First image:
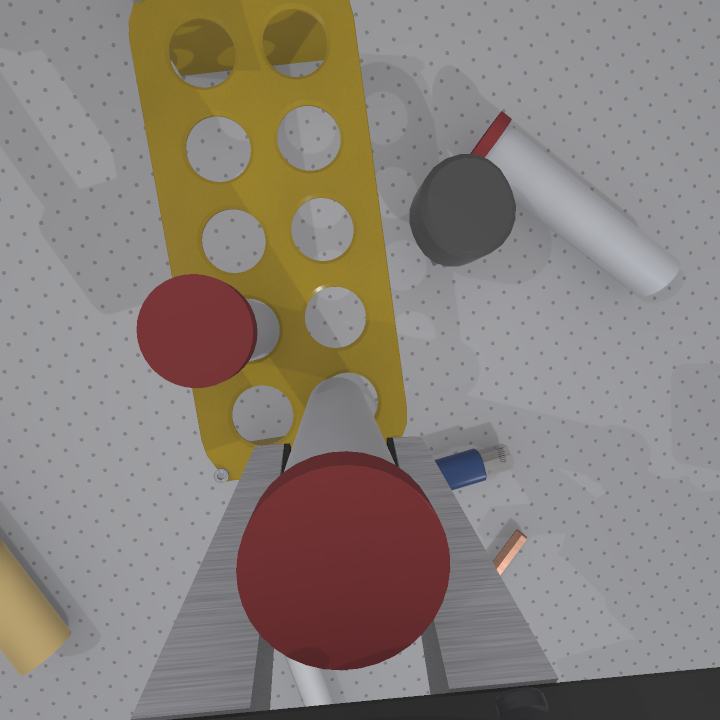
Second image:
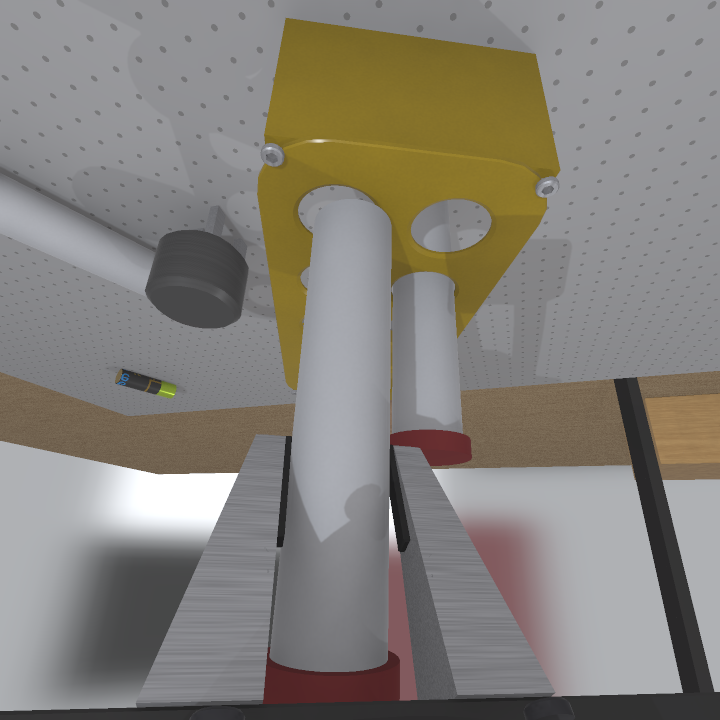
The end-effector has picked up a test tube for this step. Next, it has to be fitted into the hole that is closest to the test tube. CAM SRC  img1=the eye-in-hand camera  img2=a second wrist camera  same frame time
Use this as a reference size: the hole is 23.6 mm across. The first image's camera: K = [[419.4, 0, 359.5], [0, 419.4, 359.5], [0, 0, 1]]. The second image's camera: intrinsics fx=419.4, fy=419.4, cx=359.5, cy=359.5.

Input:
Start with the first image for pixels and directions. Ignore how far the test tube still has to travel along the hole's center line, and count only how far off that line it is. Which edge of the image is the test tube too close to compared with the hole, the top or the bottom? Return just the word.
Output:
bottom
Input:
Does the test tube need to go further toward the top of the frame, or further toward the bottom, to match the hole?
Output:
Further toward the top
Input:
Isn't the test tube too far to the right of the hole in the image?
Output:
No
